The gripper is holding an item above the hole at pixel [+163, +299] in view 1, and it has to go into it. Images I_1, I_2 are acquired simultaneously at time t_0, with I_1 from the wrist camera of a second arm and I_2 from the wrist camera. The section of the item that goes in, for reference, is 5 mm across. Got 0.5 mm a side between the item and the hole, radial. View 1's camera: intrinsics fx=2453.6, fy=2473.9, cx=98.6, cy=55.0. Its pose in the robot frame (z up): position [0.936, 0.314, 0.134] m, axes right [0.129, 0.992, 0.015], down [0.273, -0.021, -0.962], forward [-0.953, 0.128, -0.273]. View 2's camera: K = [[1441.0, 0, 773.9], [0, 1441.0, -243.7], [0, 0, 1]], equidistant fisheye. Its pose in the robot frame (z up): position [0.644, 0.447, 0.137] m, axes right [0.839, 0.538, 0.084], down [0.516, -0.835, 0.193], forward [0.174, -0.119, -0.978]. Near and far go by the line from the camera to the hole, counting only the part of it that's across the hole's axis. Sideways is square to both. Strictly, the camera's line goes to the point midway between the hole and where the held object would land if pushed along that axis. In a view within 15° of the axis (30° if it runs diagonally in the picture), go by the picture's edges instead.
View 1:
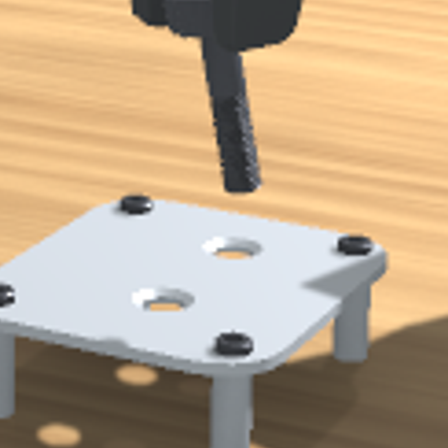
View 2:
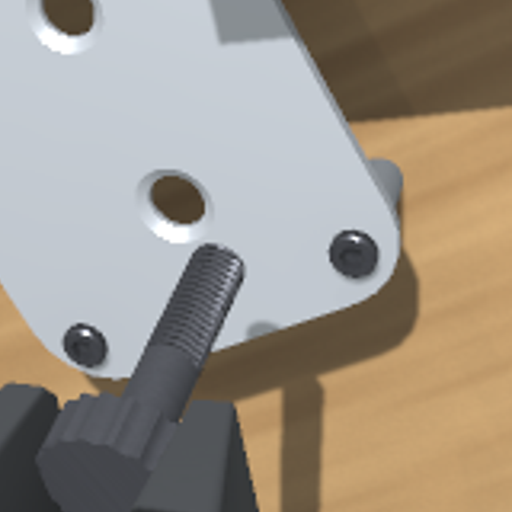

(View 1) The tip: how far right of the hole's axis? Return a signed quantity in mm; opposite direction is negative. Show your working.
Tip at [243, 187], hole at [163, 299]
Gap along the axis ≈ 17.2 mm
Pushed straight in, it lands at [239, 315]
Its miss has a component of 76.2 px right
Scale that way ≈ 7.71 px/mm
Offset = 76.2 / 7.71 = 9.9 mm
So: 9.9
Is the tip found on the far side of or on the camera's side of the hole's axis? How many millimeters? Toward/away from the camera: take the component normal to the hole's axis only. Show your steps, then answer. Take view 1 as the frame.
View 1: tip at [243, 187], hole at [163, 299]
View 2: tip at [219, 263], hole at [174, 206]
Let g be the gap along the axis, d the offset away from view 1's camera, and s the offset to the right in view 1
s ≈ 9.9 mm
In view 1 it looks 14.3 mm out along the axis: 0.93 g + 0.37 d - 0.01 s = 14.3
In view 2 it looks 5.8 mm across the axis (right is positive): -0.99 d + 0.13 s = 5.8
Solving: g = 17.3 mm, d = -4.6 mm
So: Camera's side, 4.6 mm
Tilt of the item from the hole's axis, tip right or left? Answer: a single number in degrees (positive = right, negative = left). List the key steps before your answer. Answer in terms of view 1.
Tip at [243, 187]
10 mm back along its center line: [231, 113]
If it were straight, that would be at [245, 111]
The difference has a component of 14.7 px left
At about 7.96 px/mm, that's 14.7 / 7.96 = 1.8 mm
Its tail end leans asin(1.8 / 10) = 10° that way, so its tip points right
So: 10
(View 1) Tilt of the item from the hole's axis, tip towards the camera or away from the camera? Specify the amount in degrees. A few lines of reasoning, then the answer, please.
Tip at [243, 187]
10 mm back along its center line: [231, 113]
If it were straight, that would be at [245, 111]
The difference has a component of 1.1 px towards the camera
At about 2.36 px/mm, that's 1.1 / 2.36 = 0.5 mm
Its tail end leans asin(0.5 / 10) = 3° that way, so its tip points away from the camera
So: Away, 3 degrees
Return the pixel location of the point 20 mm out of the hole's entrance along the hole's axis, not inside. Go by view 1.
[166, 152]
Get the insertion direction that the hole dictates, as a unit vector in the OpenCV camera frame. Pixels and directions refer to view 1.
[-0.02, 0.96, 0.27]
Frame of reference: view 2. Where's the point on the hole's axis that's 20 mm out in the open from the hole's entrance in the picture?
[110, 313]
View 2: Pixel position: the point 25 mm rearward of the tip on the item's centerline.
[119, 475]
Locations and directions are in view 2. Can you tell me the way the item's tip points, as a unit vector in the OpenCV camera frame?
[0.01, -0.35, 0.93]
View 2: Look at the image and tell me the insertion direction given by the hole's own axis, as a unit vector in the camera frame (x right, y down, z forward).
[-0.08, -0.19, 0.98]
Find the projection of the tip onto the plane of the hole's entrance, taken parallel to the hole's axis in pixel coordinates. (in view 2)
[265, 173]
